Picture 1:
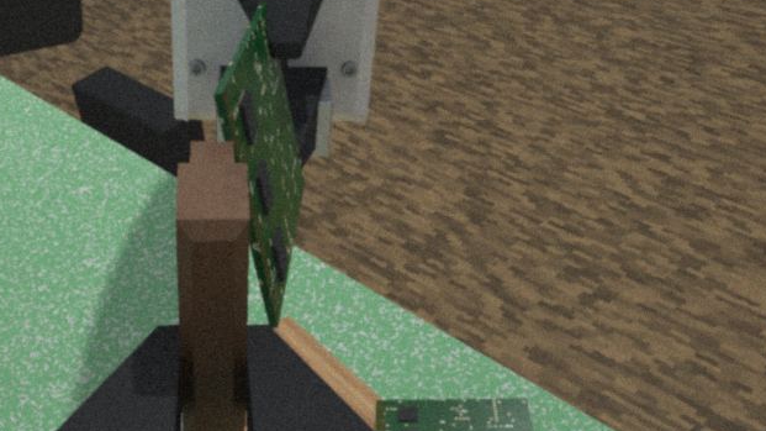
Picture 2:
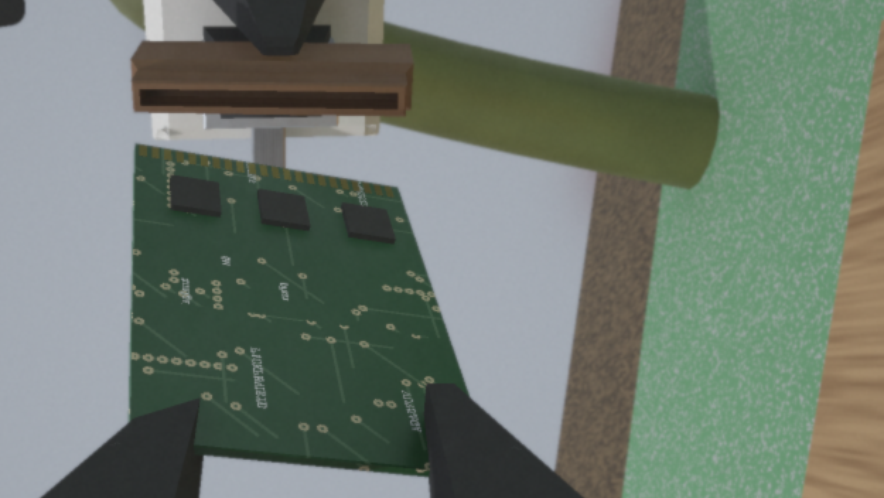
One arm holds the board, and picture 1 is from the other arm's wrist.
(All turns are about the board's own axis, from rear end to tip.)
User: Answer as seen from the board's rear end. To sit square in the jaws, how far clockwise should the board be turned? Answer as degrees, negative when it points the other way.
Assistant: -14

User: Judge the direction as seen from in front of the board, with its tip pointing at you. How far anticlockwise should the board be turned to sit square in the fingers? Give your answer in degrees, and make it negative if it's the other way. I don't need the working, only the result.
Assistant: -14

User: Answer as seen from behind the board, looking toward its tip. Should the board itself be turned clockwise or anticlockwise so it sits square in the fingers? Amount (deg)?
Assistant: 14 degrees anticlockwise

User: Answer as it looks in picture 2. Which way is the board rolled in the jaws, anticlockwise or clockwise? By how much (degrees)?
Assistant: 14 degrees clockwise
